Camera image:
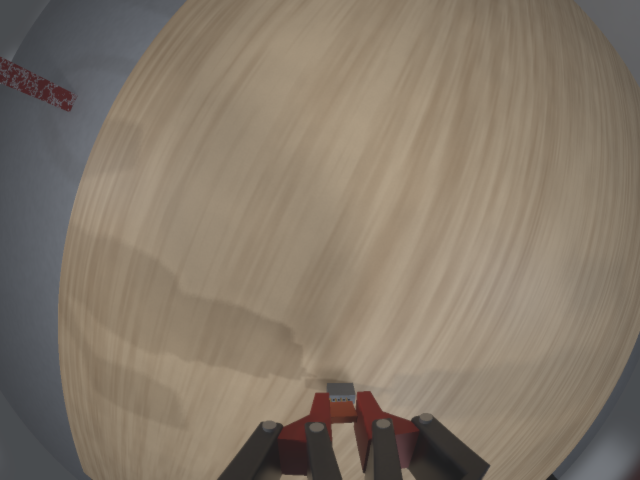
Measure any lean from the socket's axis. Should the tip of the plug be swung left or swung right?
It should be swung right.

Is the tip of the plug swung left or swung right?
It's swung left.

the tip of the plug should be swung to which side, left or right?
right

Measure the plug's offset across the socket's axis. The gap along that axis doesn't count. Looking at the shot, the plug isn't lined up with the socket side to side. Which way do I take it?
Right

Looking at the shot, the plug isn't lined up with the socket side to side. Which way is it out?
Left

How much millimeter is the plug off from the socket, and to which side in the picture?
1 mm to the left

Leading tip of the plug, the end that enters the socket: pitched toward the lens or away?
Away

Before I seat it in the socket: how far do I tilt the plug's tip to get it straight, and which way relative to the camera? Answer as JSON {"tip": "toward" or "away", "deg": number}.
{"tip": "toward", "deg": 13}

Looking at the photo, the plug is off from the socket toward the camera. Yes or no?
Yes

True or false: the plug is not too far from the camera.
True
